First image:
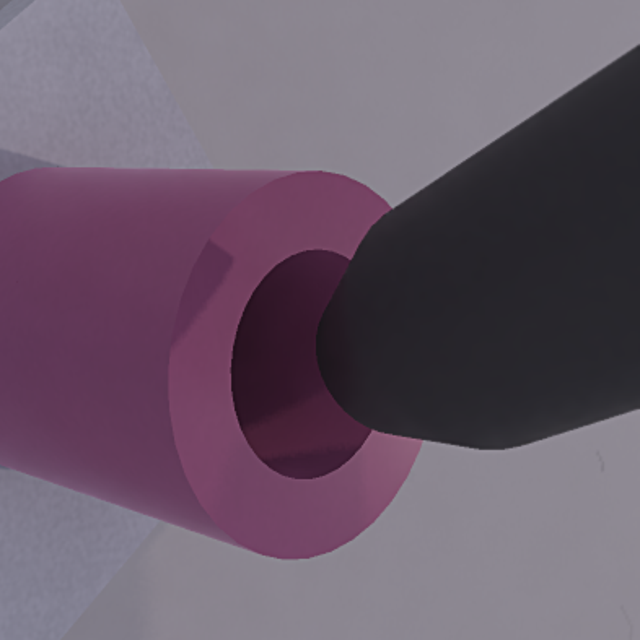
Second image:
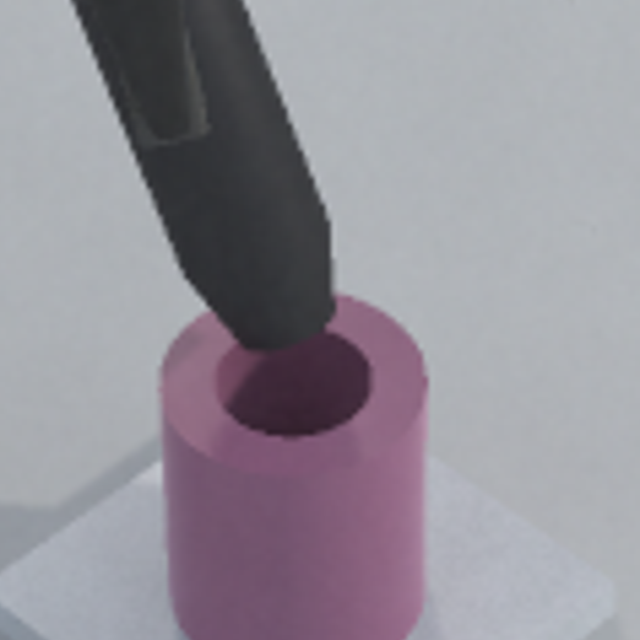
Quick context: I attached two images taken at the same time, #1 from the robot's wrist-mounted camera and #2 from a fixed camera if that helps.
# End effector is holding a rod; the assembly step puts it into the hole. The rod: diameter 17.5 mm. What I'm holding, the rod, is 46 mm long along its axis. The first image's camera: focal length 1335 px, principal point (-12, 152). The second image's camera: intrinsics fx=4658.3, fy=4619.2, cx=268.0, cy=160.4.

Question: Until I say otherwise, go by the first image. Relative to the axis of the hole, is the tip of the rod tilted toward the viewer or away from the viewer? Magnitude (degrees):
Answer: 22° away

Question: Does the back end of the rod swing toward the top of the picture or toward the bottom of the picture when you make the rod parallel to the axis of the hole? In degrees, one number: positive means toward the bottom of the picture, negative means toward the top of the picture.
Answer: 19

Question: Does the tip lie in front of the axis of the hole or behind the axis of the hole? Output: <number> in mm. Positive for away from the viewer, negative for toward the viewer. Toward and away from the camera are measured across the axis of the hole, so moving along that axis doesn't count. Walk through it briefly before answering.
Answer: The first image: tip at (385, 358), hole at (314, 363)
The second image: tip at (288, 327), hole at (292, 380)
Let g be the gap along the axis, d the offset away from the first image's camera, and s the offset downward in the first image
s ≈ -1.3 mm
In the first image it looks 5.0 mm out along the axis: 0.74 g + 0.67 d + 0.01 s = 5.0
In the second image it looks -0.4 mm across the axis (right is positive): 1.0 d - 0.08 s = -0.4
Solving: g = 7.2 mm, d = -0.5 mm
Answer: -0.5

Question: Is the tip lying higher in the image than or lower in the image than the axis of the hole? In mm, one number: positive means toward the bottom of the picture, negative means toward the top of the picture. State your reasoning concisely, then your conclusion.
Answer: Tip at (385, 358), hole at (314, 363)
Gap along the axis ≈ 7.1 mm
Pushed straight in, it lands at (312, 346)
Its miss has a component of 16.7 px toward the top of the picture
Scale that way ≈ 12.86 px/mm
Offset = 16.7 / 12.86 = 1.3 mm
Answer: -1.3
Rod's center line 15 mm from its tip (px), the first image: (508, 299)
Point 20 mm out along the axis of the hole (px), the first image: (545, 404)
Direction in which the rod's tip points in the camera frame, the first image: [-0.26, 0.39, 0.89]
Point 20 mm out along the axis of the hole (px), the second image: (290, 252)
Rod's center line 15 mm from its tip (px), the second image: (241, 210)
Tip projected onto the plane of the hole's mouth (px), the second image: (289, 372)

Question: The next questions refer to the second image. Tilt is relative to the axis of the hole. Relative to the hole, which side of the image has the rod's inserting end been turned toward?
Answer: Right

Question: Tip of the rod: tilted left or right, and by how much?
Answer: Right by 19°

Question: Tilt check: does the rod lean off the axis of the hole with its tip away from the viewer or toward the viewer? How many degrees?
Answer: 22° toward

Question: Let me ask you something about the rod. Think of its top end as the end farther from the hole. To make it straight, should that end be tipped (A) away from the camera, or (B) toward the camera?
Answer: B
